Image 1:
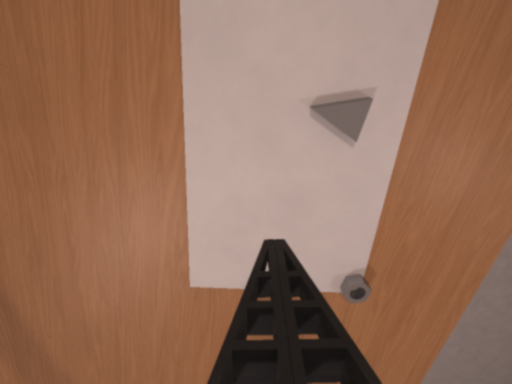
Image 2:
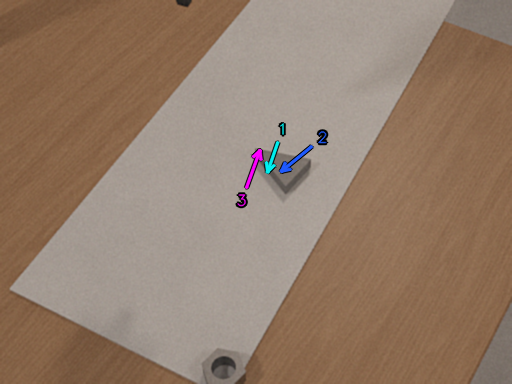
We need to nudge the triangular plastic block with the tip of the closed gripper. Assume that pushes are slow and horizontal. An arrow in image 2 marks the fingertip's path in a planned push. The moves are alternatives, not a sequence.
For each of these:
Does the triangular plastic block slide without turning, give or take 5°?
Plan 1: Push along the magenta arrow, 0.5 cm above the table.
No
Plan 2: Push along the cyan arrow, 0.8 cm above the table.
No
